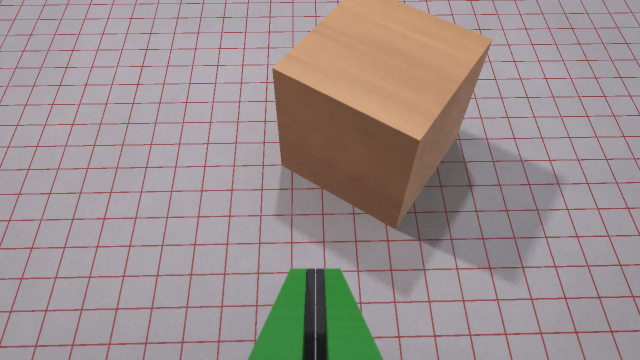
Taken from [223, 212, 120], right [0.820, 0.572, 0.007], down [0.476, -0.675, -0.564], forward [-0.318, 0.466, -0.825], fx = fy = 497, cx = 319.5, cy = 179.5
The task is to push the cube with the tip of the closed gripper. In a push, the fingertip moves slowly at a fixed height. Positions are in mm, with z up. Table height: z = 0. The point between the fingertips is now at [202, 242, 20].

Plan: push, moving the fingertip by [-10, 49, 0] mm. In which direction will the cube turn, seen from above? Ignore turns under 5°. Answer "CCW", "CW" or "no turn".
CCW

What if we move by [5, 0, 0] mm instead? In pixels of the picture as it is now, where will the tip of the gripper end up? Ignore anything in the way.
[333, 318]

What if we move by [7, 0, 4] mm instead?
[346, 320]

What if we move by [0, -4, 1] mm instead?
[305, 317]
